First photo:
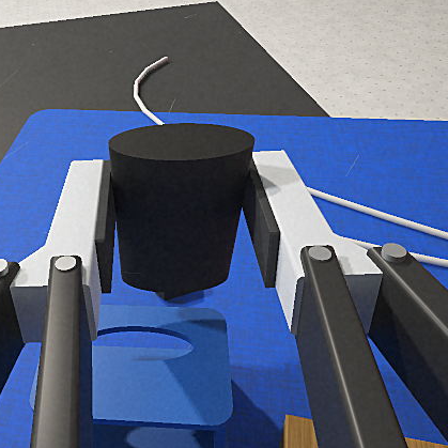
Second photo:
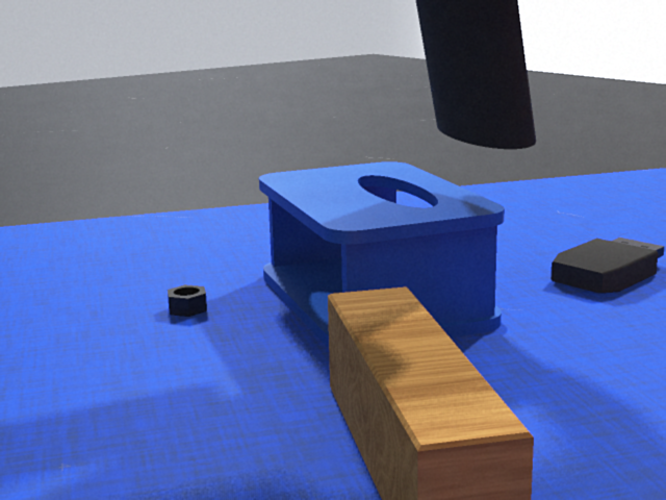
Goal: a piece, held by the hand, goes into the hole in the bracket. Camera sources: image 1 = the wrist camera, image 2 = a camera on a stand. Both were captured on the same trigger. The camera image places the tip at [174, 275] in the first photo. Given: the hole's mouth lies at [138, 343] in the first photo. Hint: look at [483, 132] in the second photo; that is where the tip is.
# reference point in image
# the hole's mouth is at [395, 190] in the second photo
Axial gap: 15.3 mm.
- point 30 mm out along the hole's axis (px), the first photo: [134, 285]
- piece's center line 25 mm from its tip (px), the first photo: [176, 235]
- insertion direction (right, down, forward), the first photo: [0.07, 0.80, 0.59]
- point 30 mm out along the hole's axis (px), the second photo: [395, 71]
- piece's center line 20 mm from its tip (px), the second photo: [471, 52]
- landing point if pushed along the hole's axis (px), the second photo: [482, 193]
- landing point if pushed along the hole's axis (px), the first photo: [174, 303]

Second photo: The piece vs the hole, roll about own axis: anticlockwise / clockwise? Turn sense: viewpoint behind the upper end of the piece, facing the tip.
anticlockwise

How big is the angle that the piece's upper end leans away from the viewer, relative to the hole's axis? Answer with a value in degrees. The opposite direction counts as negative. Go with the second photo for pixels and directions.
-7

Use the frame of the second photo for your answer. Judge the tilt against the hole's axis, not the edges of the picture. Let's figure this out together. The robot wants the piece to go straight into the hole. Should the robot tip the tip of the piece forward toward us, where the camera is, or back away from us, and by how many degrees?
Forward toward us, 7 degrees.

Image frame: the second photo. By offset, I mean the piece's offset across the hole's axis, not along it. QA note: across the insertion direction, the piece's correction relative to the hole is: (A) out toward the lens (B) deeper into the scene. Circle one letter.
B

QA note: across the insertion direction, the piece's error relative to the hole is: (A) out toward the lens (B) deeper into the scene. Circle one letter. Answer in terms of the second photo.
A
